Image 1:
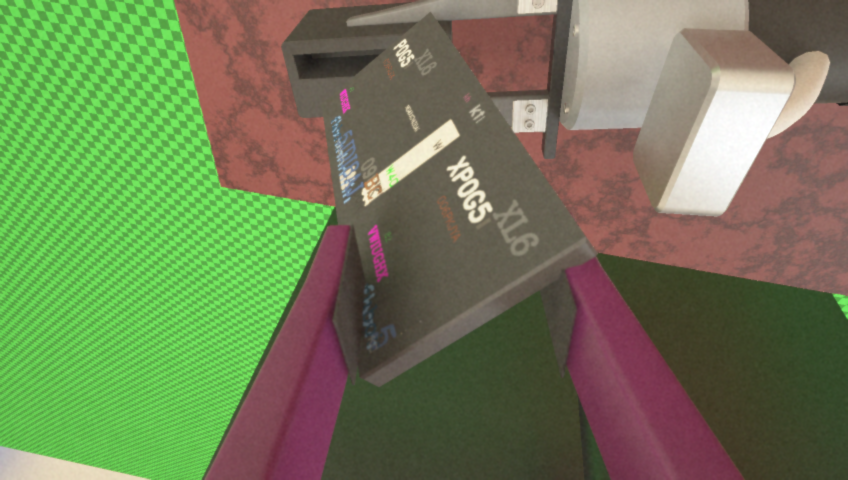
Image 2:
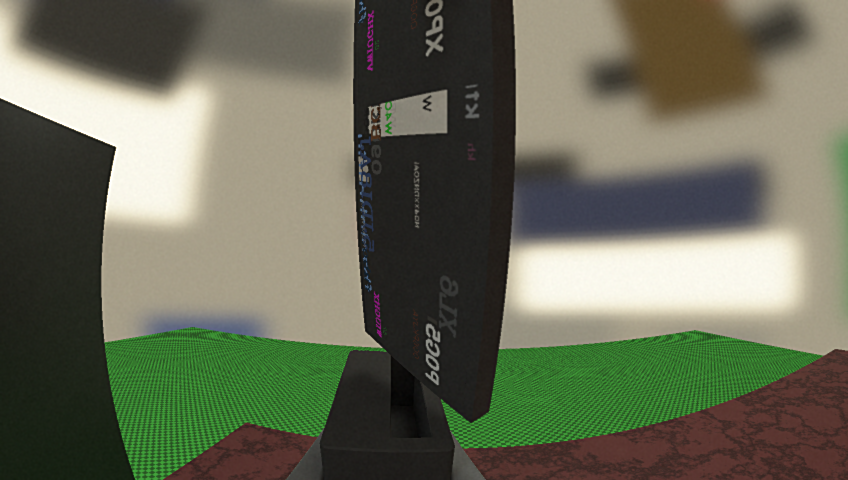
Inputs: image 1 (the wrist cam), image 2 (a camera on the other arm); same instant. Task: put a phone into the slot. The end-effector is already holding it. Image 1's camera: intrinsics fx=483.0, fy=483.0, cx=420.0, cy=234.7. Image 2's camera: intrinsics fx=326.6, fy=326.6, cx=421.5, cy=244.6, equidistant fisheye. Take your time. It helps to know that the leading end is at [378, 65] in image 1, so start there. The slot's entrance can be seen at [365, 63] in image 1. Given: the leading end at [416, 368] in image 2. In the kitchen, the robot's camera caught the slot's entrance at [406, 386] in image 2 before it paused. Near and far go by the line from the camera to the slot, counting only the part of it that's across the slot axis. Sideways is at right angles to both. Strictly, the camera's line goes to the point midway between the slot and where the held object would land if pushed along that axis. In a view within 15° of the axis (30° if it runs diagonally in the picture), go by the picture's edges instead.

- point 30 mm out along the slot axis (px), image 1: [355, 90]
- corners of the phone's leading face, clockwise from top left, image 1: [323, 103], [429, 13], [437, 24], [332, 112]
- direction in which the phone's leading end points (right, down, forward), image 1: [-0.21, -0.66, 0.72]
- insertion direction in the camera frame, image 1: [0.05, -0.64, 0.77]
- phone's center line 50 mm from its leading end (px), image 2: [415, 219]
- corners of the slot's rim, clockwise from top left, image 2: [390, 354], [415, 355], [431, 436], [391, 436]
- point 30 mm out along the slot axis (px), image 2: [409, 308]
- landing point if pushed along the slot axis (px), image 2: [415, 396]
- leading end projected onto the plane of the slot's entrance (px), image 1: [381, 56]

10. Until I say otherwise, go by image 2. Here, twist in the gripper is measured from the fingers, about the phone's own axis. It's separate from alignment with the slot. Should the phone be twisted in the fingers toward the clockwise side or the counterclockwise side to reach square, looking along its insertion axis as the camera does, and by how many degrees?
the clockwise side, 31 degrees

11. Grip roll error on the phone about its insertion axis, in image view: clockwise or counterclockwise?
counterclockwise

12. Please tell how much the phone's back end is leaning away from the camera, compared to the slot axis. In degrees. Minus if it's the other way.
-15

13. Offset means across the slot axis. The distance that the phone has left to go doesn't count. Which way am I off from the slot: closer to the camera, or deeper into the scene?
Closer to the camera.

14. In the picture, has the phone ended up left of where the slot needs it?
No

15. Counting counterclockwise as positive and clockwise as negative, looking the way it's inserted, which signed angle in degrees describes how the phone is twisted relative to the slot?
32°

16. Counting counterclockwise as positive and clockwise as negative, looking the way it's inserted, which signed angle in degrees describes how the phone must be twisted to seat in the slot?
-32°

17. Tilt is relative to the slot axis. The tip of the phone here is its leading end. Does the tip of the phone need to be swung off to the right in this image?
No.
